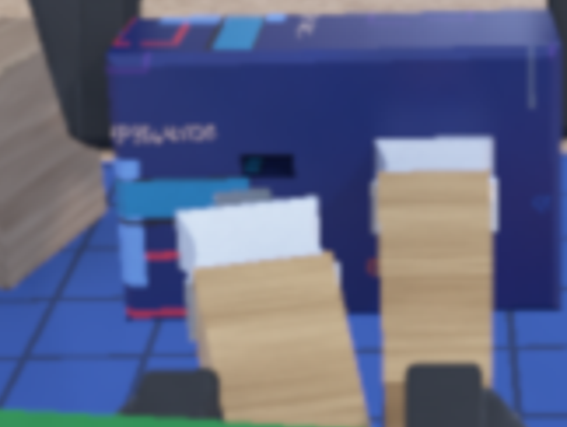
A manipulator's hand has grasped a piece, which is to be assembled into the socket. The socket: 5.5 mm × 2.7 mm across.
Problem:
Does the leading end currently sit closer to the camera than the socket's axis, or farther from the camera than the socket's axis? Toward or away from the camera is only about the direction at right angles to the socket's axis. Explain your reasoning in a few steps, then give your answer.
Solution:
Leading end at (241,199), socket at (267,166)
Gap along the axis ≈ 19.6 mm
Pushed straight in, it lands at (264,129)
Its miss has a component of 34.7 px closer to the camera
Scale that way ≈ 9.28 px/mm
Offset = 34.7 / 9.28 = 3.7 mm
Answer: Closer
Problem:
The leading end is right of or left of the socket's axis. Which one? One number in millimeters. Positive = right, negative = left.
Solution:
-1.4
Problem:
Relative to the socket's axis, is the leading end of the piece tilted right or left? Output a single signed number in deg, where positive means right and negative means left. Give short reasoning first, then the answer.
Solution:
Leading end at (241,199)
30 mm back along its center line: (281,379)
If it were straight, that would be at (190,357)
The difference has a component of 94.2 px right
At about 14.36 px/mm, that's 94.2 / 14.36 = 6.6 mm
Its tail end leans asin(6.6 / 30) = 13° that way, so its leading end points left
Answer: -13
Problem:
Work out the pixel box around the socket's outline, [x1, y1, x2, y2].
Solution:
[239, 153, 295, 179]
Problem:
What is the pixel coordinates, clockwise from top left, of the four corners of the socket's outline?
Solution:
(239,154), (294,153), (295,178), (241,179)
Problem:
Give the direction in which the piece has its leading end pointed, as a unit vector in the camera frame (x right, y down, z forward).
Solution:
[-0.22, -0.29, 0.93]
